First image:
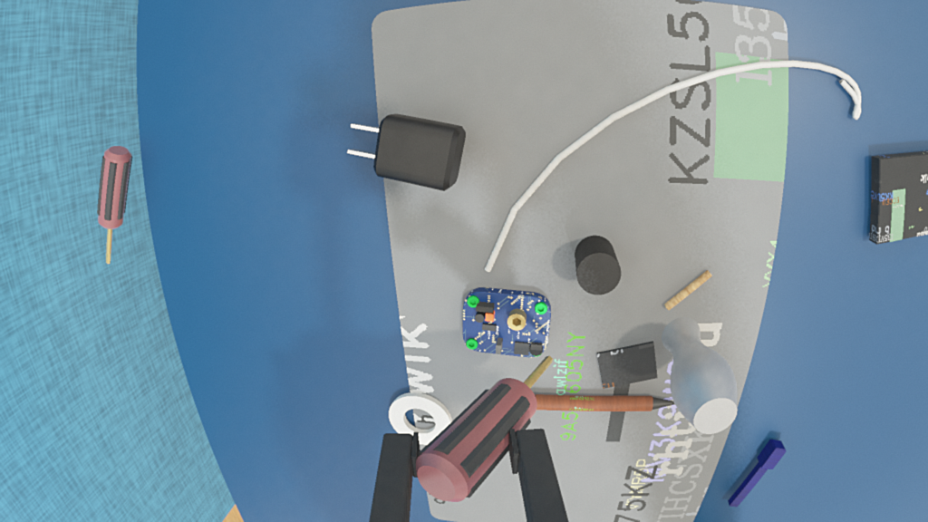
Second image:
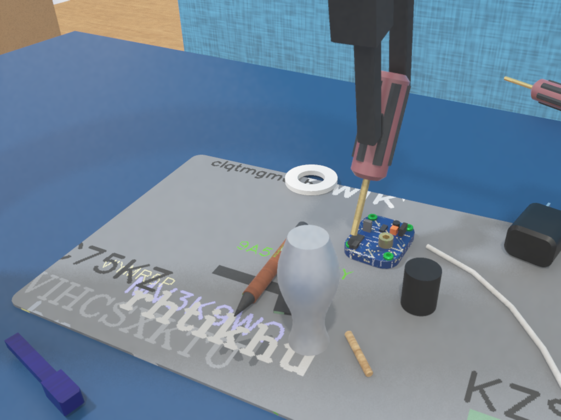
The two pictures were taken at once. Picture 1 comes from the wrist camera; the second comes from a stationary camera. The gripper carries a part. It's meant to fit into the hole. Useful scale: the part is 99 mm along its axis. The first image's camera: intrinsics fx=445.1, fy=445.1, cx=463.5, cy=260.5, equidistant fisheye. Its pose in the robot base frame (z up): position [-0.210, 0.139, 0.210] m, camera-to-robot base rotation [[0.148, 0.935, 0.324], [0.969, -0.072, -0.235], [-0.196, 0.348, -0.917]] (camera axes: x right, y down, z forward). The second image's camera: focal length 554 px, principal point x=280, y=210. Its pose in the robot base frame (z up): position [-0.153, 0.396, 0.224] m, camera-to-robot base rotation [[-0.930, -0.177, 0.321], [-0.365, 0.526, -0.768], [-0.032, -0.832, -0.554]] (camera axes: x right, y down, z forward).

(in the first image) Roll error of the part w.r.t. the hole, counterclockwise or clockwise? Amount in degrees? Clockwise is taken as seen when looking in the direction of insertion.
Can't tell exactly from this view: somewhere between 17 degrees clockwise and 15 degrees counterclockwise. A closer look or another angle would help.

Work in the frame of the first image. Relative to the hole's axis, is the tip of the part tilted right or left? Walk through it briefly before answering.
Tip at x=549, y=359
50 mm back along its center line: x=503, y=411
If it were straight, that would be at x=544, y=424
The difference has a component of 43.0 px left
At about 2.44 px/mm, that's 43.0 / 2.44 = 17.6 mm
Its back end leans asin(17.6 / 50) = 21° that way, so its tip points right
=> Right

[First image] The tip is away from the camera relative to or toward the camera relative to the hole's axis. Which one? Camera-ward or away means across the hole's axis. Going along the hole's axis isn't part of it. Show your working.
The first image: tip at x=549, y=359, hole at x=516, y=322
The second image: tip at x=353, y=234, hole at x=386, y=236
Let g be the gap along the axis, d the offset away from the first image's camera, and s the offset to the right in the first image
s ≈ 18.6 mm
In the first image it looks 15.1 mm out along the axis: 0.48 g + 0.87 d - 0.08 s = 15.1
In the second image it looks -0.7 mm out along the axis: 0.81 g + 0.2 d - 0.55 s = -0.7
Solving: g = 8.2 mm, d = 14.6 mm
=> Away

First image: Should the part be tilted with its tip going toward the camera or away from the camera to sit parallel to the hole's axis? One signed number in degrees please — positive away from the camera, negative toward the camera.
-2
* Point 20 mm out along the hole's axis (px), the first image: x=512, y=342
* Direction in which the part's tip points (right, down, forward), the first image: [0.53, -0.26, 0.81]
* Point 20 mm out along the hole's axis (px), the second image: x=388, y=210
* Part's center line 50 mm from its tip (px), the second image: x=372, y=156
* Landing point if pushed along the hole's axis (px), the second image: x=352, y=245
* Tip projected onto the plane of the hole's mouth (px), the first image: x=549, y=350

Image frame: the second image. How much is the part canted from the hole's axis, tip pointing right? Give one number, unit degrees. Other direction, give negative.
-9

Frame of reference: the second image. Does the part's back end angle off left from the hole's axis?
No
